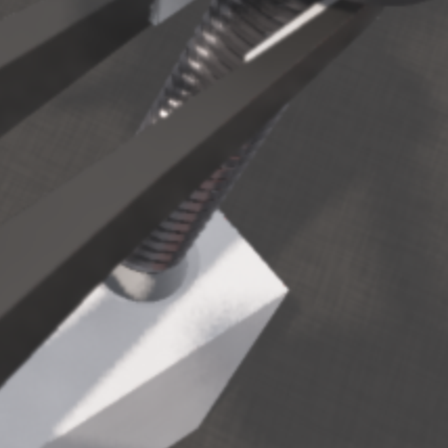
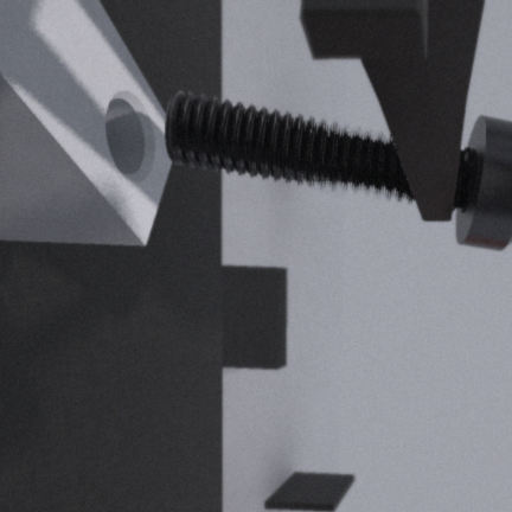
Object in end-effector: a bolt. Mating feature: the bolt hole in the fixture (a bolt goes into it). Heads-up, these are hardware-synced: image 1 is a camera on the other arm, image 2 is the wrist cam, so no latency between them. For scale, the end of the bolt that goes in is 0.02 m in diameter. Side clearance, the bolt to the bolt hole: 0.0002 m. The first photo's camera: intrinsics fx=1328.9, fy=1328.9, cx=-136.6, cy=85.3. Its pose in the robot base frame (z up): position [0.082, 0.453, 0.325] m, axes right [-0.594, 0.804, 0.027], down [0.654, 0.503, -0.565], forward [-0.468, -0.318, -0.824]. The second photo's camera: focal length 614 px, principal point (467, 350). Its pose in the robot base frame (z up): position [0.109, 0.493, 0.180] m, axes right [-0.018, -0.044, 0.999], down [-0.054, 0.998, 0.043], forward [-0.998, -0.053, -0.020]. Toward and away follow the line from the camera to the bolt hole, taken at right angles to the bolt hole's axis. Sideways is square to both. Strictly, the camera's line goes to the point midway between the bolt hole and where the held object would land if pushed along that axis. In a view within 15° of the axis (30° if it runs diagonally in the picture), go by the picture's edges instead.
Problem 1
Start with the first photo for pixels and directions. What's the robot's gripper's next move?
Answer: Swing the bolt's rear end 6 degrees to the left and 12 degrees toward the viewer, pivoting on its tip. Move the bolt 2.1 mm to the right and 4.9 mm away from the viewer. Then guide it straight in.
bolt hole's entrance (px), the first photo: (140, 253)
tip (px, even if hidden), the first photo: (137, 234)
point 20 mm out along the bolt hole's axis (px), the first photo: (161, 206)
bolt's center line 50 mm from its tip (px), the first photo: (244, 62)
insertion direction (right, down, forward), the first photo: [-0.03, 0.57, 0.82]
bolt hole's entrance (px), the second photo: (132, 137)
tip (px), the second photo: (174, 127)
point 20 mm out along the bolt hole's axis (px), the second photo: (202, 139)
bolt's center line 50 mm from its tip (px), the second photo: (359, 161)
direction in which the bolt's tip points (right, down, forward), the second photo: [-0.97, -0.12, -0.20]
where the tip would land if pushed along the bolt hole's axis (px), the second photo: (121, 125)
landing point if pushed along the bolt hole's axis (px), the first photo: (123, 268)
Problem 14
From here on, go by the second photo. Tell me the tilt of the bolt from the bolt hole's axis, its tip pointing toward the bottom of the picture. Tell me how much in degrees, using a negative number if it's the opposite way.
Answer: -9
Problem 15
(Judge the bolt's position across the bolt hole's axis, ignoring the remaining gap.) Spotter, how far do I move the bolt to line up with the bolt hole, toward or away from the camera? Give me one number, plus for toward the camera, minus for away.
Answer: -4.4 mm
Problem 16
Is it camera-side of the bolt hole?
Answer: Yes.
